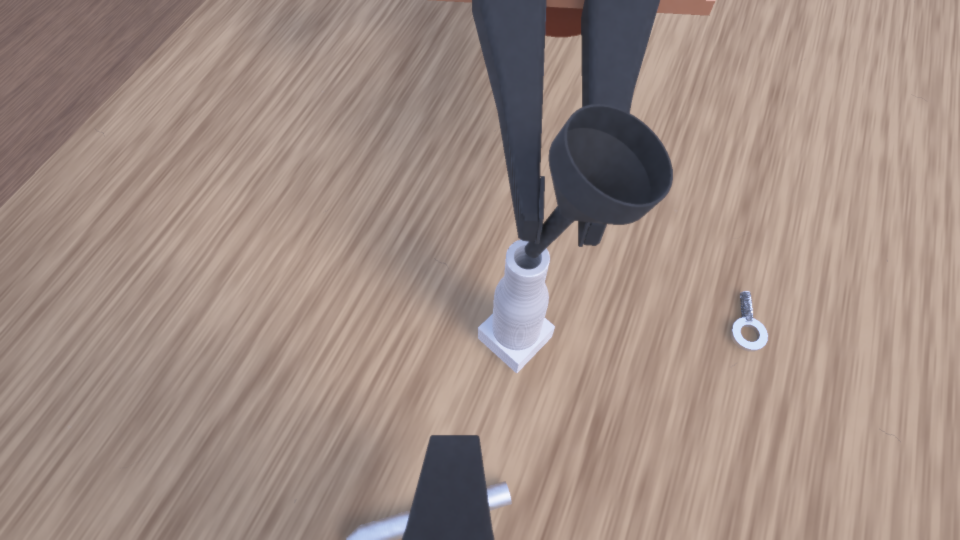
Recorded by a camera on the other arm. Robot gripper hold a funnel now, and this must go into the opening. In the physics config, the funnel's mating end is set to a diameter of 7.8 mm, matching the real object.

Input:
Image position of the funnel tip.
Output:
[532, 250]

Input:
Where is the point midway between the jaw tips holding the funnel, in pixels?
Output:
[561, 233]

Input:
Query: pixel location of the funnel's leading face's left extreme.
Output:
[524, 247]

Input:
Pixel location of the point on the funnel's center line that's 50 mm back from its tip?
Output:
[601, 174]

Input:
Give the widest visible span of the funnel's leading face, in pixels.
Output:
17 px

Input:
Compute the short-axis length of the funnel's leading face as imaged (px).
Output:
13 px

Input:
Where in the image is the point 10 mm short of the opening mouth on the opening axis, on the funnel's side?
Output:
[530, 244]

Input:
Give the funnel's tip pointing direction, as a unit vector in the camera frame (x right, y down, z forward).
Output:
[-0.34, 0.43, 0.84]

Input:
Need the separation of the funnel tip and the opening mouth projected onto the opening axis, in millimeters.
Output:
16.5 mm

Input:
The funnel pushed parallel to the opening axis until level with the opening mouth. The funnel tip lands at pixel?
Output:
[528, 271]

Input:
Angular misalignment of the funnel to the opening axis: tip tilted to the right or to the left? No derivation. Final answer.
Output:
left

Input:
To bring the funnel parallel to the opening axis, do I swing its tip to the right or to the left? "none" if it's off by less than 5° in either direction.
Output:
right

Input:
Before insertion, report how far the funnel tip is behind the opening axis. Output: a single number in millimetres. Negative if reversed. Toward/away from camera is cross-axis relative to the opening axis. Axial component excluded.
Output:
-6.3

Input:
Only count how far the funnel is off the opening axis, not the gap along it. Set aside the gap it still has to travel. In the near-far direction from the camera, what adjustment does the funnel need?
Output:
Move it farther from the camera.

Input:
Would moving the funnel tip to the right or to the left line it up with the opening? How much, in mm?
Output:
left, 1.2 mm
